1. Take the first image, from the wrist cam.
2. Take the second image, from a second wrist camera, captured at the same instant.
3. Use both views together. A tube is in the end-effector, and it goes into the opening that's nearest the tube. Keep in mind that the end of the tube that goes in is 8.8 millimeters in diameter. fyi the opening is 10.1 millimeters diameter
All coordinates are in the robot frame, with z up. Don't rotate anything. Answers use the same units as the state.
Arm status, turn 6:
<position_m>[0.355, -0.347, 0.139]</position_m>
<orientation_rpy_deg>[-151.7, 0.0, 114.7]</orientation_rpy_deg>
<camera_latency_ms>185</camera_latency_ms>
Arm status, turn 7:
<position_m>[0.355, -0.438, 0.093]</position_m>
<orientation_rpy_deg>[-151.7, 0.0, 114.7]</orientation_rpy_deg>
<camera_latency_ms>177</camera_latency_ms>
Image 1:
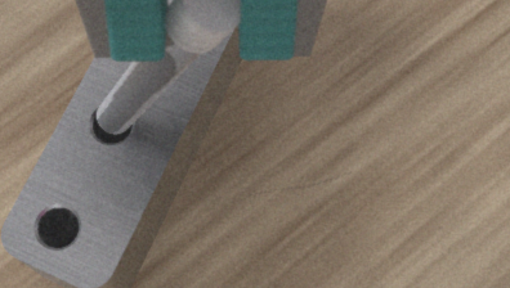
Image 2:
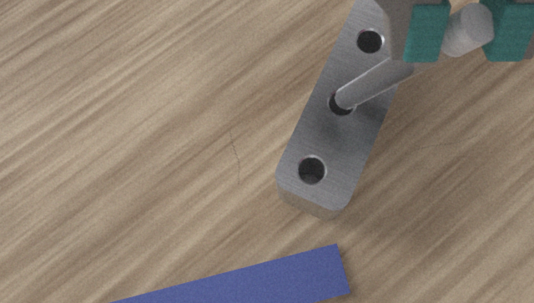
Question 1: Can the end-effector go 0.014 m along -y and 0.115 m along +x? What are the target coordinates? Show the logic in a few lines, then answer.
Now at [0.355, -0.438, 0.093]
Move by [0.115, -0.014, 0.000]
x: 0.355 + 0.115 = 0.470
y: -0.438 - 0.014 = -0.452
z: 0.093 + 0.000 = 0.093
Final answer: [0.470, -0.452, 0.093]
